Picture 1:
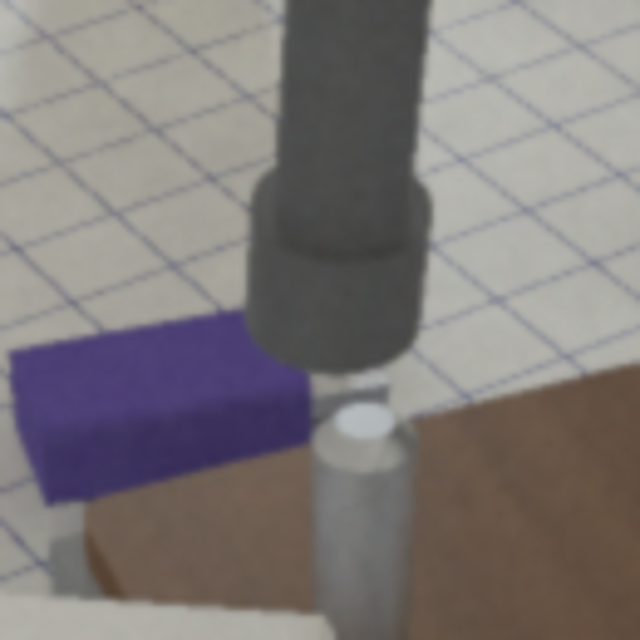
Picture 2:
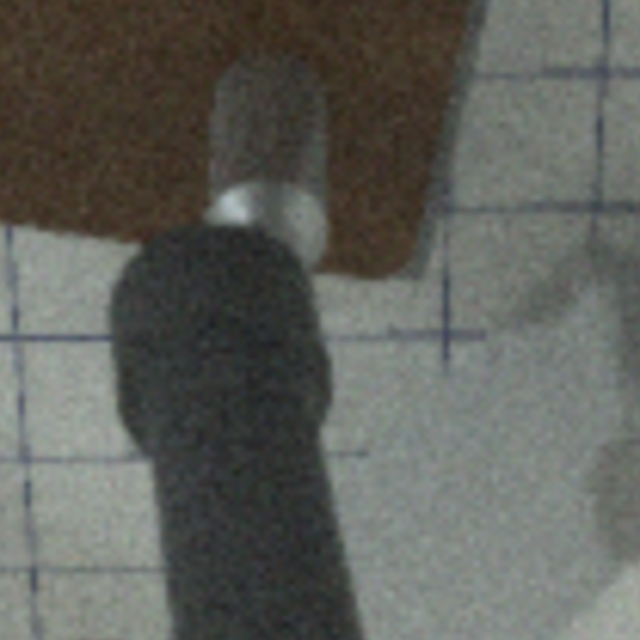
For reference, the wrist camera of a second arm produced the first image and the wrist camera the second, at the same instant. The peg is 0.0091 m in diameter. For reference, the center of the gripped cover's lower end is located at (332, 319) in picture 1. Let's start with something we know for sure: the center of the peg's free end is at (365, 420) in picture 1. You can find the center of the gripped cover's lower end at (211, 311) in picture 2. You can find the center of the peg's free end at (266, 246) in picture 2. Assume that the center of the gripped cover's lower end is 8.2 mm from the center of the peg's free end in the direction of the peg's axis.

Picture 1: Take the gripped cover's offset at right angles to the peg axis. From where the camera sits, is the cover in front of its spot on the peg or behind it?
behind
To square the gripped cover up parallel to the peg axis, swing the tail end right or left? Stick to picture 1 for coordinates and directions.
Left
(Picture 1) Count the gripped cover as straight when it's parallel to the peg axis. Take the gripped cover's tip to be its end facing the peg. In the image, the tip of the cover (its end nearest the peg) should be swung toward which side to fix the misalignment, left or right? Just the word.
right
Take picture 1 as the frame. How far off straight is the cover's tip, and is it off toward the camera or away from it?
5.2°, away from the camera
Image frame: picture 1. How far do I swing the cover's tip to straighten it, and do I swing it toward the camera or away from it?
5.2°, toward the camera
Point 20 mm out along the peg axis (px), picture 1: (369, 211)
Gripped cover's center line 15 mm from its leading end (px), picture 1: (344, 167)
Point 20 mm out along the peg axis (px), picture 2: (263, 381)
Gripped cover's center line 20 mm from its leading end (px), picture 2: (236, 456)
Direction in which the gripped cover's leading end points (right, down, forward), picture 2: [-0.08, -0.50, 0.86]
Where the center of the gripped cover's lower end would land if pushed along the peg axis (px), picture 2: (214, 258)
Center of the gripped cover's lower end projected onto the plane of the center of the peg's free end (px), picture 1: (332, 402)
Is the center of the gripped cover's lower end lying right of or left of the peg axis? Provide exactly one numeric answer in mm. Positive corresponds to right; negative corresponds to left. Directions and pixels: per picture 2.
-3.8
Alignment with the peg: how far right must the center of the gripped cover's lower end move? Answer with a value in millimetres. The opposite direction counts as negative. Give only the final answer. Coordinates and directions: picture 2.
3.8
